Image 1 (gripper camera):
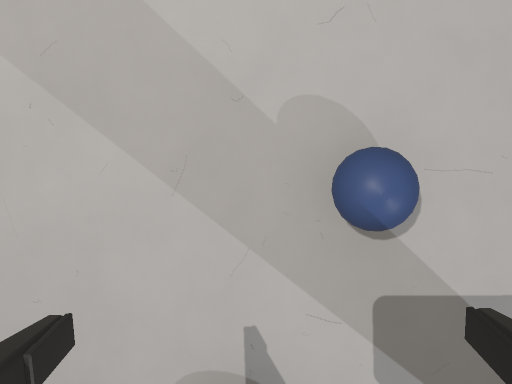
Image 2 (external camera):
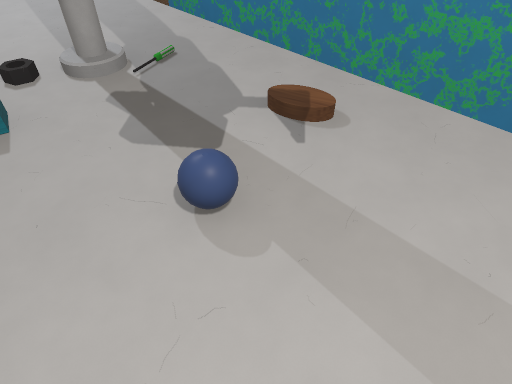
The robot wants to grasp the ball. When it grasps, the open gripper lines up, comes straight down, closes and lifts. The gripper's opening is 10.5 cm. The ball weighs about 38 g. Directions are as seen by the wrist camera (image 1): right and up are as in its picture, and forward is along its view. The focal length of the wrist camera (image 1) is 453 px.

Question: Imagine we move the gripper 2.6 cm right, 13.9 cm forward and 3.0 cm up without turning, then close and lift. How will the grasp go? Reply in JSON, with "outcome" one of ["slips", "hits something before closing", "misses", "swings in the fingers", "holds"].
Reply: {"outcome": "hits something before closing"}

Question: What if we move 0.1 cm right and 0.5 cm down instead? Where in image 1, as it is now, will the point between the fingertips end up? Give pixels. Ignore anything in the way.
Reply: [270, 343]

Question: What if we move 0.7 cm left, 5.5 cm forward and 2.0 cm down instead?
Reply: [247, 334]

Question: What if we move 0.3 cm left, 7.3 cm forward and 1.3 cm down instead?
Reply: [256, 305]

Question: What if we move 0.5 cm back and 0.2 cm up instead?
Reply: [268, 323]

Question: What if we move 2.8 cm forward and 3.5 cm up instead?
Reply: [265, 195]
